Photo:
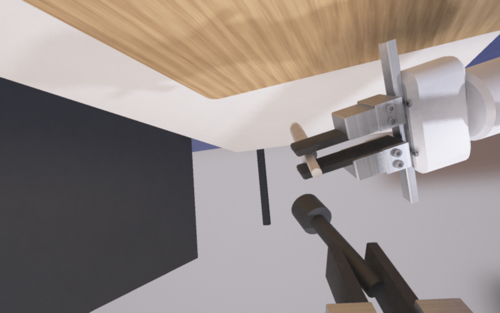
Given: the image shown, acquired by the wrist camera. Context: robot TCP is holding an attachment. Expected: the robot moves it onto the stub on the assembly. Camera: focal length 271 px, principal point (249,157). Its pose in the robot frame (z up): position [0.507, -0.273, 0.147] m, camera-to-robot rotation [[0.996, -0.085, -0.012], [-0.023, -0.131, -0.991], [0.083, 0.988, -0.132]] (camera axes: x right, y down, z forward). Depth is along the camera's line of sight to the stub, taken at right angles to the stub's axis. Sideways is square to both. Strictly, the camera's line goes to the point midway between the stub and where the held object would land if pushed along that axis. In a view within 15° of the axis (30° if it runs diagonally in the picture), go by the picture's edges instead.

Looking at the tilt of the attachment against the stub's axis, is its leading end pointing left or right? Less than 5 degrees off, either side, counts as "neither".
Left
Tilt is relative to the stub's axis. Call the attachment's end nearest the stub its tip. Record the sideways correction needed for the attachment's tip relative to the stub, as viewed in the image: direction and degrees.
Right, 17°
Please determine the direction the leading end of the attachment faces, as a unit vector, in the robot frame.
[-0.27, -0.81, -0.52]
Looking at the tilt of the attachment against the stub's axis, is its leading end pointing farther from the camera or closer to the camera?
Closer
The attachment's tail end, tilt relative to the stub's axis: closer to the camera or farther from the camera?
Farther
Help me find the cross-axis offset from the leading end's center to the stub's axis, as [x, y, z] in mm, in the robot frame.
[8.0, 8.4, -16.3]
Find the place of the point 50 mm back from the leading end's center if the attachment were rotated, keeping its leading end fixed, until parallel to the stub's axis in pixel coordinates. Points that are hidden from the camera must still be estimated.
(321,265)
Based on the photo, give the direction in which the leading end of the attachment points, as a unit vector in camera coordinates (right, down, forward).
[-0.30, -0.39, 0.87]
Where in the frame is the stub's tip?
(316,173)
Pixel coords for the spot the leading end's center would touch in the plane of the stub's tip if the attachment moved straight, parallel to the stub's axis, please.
(303,202)
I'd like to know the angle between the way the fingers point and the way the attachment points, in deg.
16 degrees
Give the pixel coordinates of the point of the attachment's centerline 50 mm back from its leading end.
(360,270)
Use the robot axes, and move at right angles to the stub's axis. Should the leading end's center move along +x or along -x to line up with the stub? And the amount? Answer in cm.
+x, 0.80 cm
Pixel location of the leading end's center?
(304,206)
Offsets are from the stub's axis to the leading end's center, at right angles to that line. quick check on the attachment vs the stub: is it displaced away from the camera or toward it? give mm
away from the camera, 15.2 mm
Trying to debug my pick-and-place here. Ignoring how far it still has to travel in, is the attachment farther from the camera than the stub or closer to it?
Farther
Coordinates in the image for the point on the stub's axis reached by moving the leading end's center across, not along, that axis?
(318,176)
